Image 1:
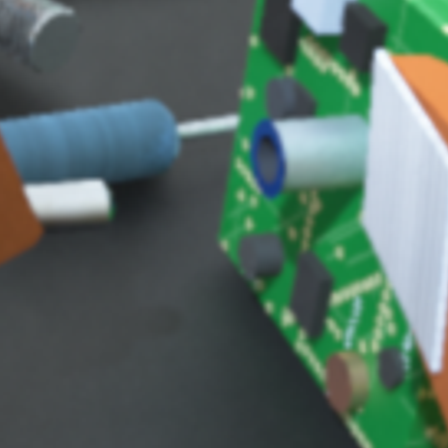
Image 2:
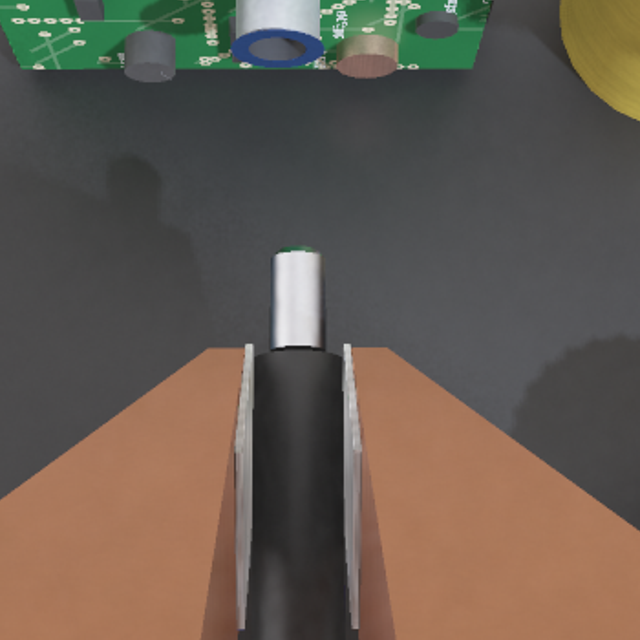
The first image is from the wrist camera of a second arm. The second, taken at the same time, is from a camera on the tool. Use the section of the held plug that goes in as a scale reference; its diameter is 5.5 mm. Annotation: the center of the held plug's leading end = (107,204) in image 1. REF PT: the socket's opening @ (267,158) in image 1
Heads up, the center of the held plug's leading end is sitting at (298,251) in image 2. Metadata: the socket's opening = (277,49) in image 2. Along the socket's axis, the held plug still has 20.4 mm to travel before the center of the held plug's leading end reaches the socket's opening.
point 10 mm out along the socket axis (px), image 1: (189,165)
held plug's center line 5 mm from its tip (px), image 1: (65,207)
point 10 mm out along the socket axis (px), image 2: (277,142)
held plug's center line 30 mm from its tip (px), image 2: (298,556)
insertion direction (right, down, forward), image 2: [0.00, -0.97, 0.24]
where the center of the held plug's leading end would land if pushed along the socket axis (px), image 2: (297,60)
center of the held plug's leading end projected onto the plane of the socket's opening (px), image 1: (271,188)
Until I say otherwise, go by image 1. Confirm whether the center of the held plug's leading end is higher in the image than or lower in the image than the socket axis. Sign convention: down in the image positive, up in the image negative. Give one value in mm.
3.5
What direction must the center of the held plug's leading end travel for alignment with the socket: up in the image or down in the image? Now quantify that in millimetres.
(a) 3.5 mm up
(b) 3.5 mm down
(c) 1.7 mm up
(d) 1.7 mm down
a
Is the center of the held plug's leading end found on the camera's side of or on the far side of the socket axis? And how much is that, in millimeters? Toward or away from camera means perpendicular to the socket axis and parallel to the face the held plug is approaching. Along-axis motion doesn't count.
camera's side, 0.2 mm
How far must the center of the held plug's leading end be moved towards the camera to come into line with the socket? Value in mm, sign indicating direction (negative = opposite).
-0.2
